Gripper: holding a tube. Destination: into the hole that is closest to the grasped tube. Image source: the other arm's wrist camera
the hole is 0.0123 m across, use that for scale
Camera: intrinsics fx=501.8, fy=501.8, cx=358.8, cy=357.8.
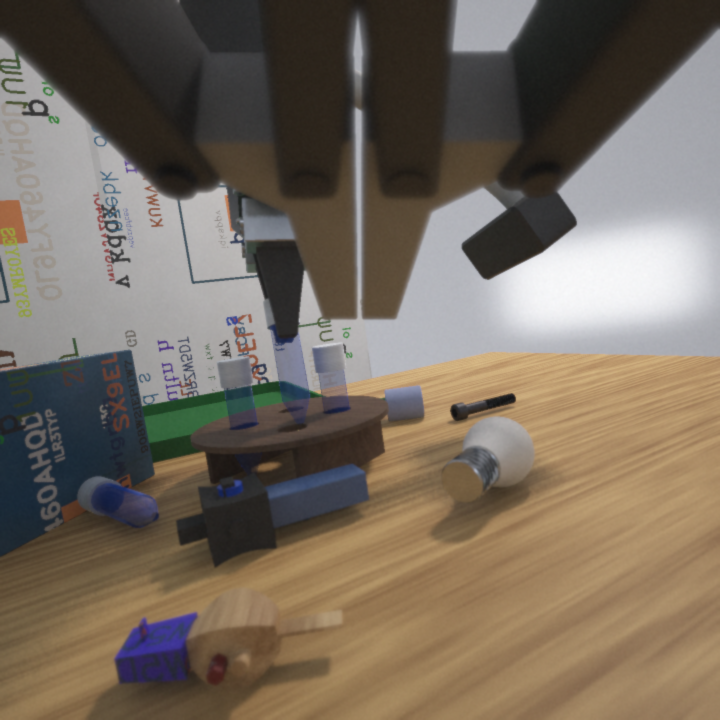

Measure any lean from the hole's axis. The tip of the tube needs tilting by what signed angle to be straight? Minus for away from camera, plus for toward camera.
-14°
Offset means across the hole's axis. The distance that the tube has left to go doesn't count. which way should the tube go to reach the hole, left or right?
left
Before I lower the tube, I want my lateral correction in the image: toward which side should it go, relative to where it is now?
The left.
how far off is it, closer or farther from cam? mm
farther, 3.4 mm
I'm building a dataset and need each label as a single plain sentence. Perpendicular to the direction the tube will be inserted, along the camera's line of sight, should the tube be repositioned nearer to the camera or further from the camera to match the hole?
It should be repositioned nearer to the camera.
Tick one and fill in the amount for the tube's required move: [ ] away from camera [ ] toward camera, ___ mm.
Toward camera, 3.4 mm
